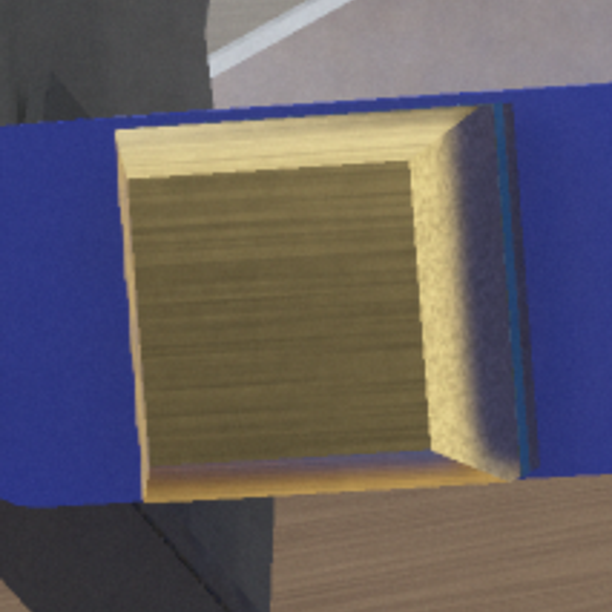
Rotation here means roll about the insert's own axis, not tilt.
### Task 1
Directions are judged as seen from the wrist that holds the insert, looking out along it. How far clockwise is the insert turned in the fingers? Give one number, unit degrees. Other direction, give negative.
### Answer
-25
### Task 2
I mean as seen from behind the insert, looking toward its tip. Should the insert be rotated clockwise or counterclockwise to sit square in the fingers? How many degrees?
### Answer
25° clockwise
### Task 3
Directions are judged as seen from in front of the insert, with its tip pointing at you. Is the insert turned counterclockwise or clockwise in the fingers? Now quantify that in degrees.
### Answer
25° clockwise
